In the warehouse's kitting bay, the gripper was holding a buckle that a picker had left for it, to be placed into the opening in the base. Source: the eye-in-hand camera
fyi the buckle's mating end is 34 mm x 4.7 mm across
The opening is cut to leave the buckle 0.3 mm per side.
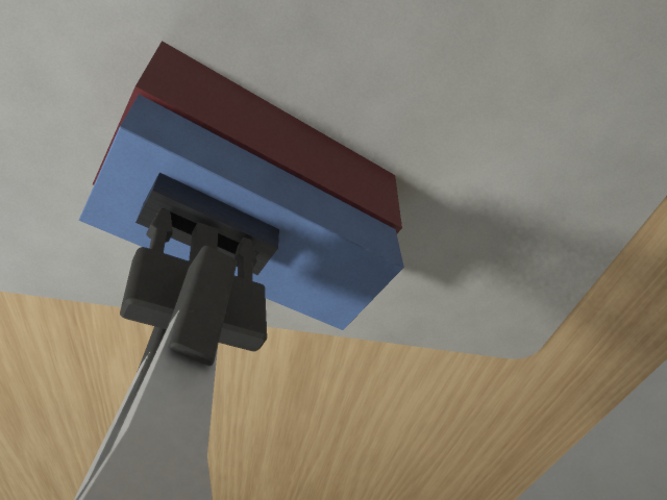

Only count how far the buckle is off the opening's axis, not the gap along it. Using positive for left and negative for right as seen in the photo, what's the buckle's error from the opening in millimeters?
+1 mm

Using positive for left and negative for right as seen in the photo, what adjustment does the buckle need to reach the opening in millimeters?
-1 mm

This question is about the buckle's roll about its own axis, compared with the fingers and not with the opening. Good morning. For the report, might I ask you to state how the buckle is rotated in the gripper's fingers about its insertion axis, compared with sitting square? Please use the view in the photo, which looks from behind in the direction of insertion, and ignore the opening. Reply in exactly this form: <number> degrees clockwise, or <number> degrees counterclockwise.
4 degrees counterclockwise

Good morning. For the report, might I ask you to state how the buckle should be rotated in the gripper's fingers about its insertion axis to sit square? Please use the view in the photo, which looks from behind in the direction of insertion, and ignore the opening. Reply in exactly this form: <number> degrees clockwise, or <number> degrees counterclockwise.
4 degrees clockwise

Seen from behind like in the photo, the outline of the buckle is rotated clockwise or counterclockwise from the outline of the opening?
counterclockwise

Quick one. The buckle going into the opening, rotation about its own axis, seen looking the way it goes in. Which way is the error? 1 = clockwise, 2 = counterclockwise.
2

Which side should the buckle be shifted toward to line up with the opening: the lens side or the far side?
the far side

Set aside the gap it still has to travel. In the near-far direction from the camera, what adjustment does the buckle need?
Move it farther from the camera.

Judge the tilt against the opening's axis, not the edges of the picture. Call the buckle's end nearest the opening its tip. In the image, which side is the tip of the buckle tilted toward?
Left

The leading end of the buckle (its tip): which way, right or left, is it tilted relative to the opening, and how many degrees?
Left, 5°

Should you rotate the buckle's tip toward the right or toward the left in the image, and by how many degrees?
Toward the right, 5°
